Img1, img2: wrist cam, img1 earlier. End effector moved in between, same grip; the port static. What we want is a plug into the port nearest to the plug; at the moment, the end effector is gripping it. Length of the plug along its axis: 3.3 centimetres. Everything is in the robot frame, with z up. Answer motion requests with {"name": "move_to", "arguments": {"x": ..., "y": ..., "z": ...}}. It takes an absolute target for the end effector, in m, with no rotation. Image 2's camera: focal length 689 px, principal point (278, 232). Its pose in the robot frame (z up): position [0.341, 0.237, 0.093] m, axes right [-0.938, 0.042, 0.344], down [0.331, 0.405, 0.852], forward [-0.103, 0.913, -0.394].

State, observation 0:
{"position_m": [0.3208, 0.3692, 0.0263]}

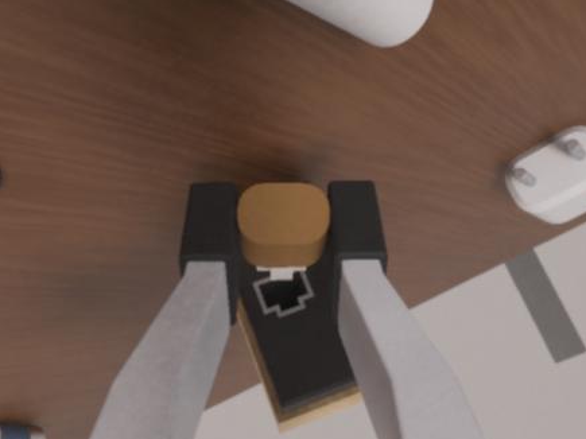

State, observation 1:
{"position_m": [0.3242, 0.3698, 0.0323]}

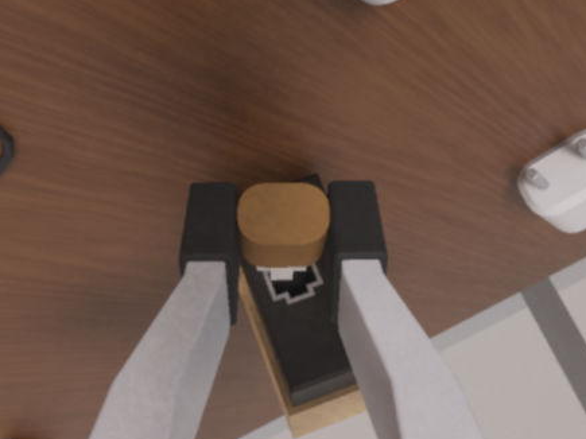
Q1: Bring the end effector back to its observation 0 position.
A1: {"name": "move_to", "arguments": {"x": 0.3208, "y": 0.3692, "z": 0.0263}}
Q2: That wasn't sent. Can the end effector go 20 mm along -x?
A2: {"name": "move_to", "arguments": {"x": 0.3042, "y": 0.3698, "z": 0.0323}}
